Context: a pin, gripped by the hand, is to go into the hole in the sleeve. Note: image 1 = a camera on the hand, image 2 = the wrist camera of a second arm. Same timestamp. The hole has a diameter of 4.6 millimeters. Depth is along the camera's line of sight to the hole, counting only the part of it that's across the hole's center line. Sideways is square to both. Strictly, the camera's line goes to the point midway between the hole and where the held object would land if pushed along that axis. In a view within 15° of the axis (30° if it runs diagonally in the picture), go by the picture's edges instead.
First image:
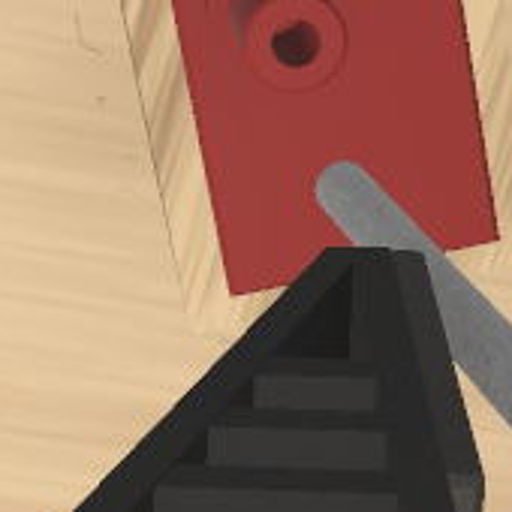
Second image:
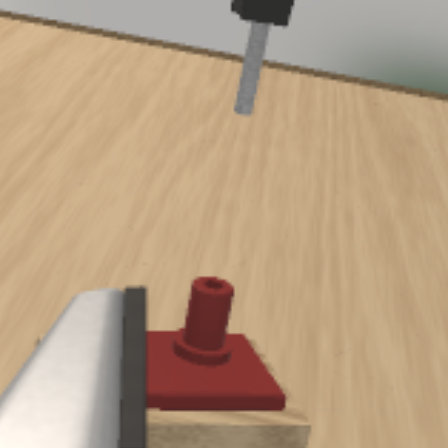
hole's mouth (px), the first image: [296, 43]
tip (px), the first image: [341, 187]
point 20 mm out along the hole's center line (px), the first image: [328, 103]
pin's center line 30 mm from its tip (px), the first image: [488, 348]
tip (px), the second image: [242, 111]
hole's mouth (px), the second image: [213, 284]
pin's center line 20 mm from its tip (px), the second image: [260, 27]
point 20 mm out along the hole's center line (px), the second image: [229, 202]
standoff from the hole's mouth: 40.9 mm
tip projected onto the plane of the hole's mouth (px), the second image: [211, 280]
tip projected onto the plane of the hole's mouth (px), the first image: [272, 46]
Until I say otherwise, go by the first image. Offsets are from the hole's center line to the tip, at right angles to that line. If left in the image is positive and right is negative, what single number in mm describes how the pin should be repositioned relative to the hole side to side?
-2.1 mm
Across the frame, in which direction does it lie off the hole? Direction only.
left
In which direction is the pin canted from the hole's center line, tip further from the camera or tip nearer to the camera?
nearer
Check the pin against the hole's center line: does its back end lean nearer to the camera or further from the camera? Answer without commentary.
further
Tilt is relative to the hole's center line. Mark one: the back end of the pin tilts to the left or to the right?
right
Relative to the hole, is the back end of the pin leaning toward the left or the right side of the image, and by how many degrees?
Toward the right side, 7 degrees
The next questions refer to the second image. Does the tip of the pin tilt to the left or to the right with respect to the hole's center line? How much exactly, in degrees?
left, 1 deg
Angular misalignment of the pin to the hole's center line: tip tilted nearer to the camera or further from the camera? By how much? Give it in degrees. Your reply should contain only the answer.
further, 8 deg
